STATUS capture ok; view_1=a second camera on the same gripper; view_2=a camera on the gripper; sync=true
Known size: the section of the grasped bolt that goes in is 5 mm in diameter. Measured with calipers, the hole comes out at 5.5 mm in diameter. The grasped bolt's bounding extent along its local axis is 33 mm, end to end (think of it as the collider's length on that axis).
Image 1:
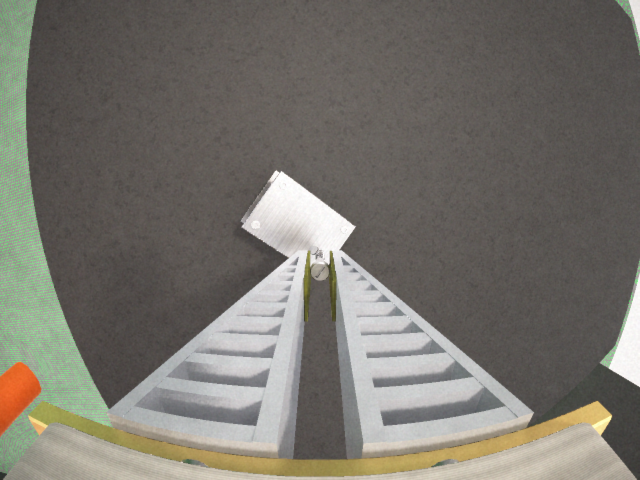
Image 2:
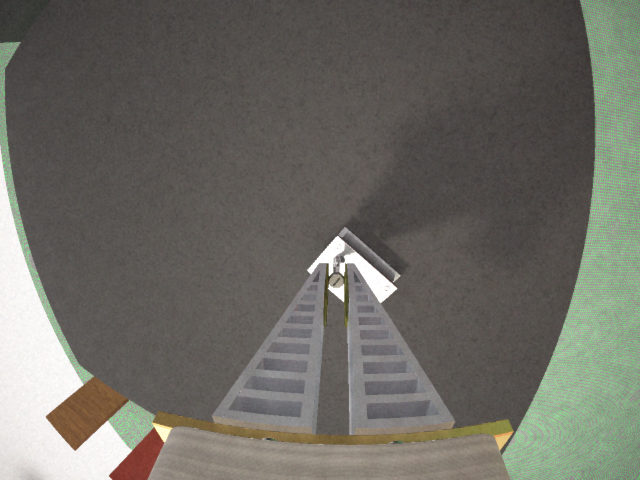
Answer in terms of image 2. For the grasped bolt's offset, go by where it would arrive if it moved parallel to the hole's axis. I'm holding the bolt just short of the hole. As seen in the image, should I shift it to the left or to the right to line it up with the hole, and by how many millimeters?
To the right, 3.0 mm

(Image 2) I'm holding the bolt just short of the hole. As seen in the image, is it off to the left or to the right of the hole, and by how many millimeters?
To the left, 3.0 mm

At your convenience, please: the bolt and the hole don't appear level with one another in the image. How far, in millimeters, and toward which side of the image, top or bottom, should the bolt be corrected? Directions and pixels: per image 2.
Toward the bottom, 1.2 mm

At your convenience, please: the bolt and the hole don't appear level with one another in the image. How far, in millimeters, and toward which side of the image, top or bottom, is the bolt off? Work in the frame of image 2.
Toward the top, 1.2 mm

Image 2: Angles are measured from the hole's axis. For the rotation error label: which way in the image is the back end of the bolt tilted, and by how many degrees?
Right, 16°

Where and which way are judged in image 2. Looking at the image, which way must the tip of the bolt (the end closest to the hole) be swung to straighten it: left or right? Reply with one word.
right

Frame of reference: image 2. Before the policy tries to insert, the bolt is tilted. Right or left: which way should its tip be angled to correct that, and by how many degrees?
Right, 16 degrees
